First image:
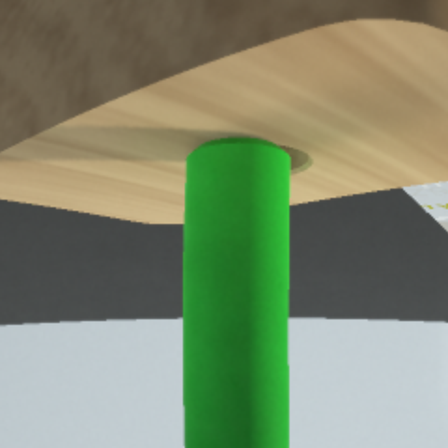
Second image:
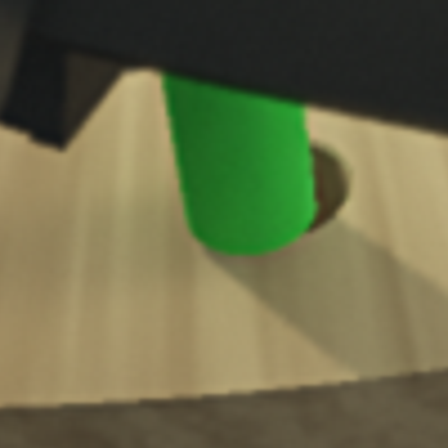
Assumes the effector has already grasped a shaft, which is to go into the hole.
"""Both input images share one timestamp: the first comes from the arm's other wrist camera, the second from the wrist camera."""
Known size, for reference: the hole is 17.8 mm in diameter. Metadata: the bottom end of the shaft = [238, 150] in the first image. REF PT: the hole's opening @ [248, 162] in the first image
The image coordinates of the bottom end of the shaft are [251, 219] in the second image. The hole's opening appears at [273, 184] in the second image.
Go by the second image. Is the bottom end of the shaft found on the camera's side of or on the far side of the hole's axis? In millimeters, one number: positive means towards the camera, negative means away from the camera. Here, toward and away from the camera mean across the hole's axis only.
5.7
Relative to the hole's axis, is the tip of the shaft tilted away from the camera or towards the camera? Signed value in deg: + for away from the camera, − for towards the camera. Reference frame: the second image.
0
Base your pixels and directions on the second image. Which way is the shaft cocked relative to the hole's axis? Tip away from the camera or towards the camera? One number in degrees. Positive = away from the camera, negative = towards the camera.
0
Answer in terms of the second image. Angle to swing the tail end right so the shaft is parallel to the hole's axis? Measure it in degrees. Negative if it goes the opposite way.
0
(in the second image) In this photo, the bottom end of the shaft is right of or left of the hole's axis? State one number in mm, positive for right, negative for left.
-3.1
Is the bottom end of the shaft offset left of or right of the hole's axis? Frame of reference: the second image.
Left
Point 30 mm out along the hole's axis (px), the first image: [246, 359]
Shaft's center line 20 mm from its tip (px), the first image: [235, 287]
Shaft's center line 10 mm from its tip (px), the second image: [241, 152]
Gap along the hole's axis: 0.1 mm
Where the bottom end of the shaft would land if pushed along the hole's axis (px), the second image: [251, 220]
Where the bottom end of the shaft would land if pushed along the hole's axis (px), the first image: [238, 149]
